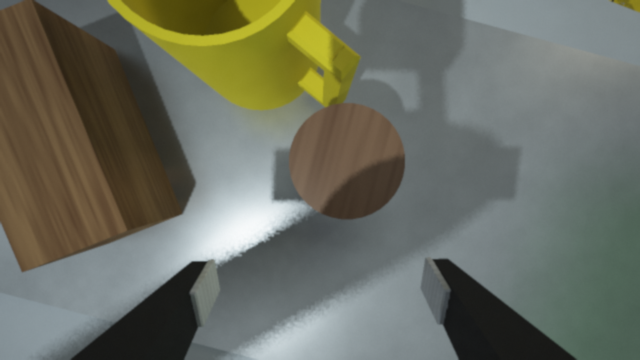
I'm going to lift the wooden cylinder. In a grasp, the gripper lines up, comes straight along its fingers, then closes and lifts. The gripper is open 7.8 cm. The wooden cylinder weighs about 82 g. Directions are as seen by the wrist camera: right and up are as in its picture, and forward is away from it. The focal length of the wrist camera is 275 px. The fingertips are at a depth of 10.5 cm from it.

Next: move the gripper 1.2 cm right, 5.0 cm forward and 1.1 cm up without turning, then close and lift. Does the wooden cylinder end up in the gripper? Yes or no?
No

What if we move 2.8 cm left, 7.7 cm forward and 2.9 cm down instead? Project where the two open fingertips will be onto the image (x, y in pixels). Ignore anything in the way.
(219, 278) and (337, 277)

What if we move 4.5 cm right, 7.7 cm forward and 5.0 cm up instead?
(328, 158) and (446, 157)

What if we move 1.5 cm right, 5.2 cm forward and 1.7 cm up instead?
(277, 214) and (414, 213)

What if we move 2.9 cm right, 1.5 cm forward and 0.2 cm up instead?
(296, 257) and (475, 255)
